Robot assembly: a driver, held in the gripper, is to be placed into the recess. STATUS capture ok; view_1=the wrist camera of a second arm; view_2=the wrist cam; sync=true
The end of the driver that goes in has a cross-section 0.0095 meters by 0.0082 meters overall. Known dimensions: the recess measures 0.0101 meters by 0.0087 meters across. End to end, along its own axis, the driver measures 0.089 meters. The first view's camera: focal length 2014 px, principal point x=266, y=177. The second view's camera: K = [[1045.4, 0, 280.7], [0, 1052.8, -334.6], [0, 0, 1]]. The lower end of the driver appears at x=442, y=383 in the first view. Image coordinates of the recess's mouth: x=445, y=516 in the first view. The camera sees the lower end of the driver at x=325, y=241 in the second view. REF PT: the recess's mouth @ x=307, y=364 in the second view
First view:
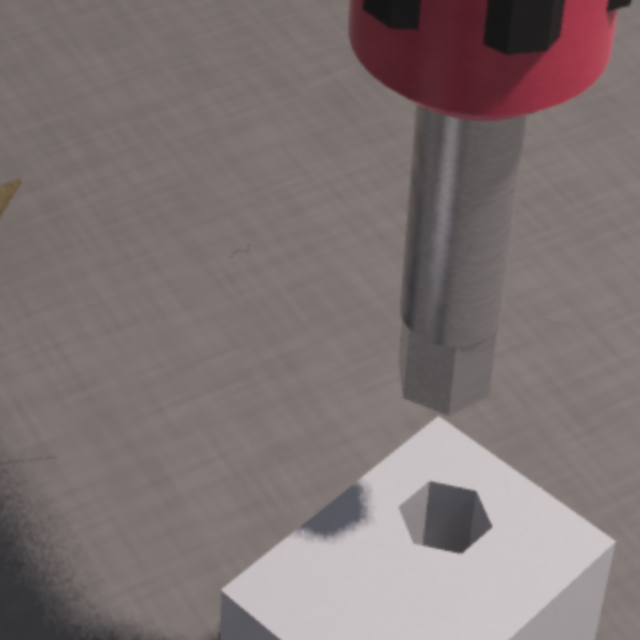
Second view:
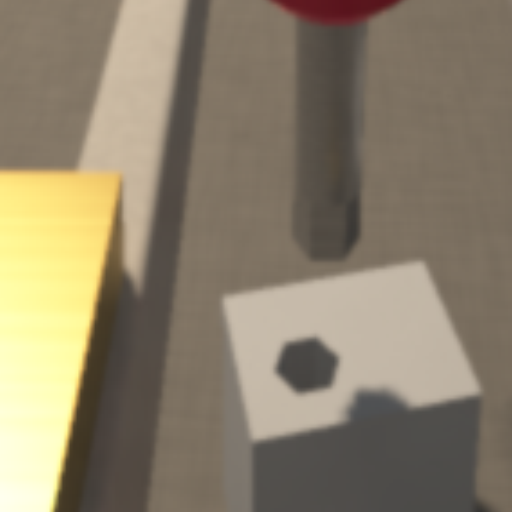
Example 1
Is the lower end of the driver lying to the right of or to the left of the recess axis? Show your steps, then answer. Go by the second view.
Lower end at x=325, y=241, recess at x=307, y=364
Gap along the axis ≈ 21.6 mm
Pushed straight in, it lands at x=323, y=365
Its miss has a component of 15.9 px to the right
Scale that way ≈ 6.83 px/mm
Offset = 15.9 / 6.83 = 2.3 mm
Answer: right
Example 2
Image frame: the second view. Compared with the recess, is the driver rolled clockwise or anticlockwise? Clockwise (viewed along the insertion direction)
clockwise
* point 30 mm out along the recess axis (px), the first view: x=470, y=313
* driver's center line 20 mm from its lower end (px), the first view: x=458, y=231
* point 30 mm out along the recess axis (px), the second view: x=310, y=189
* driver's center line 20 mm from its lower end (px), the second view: x=329, y=118
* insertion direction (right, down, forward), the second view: [-0.01, 0.97, 0.24]
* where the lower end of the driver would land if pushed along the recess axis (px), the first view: x=426, y=525
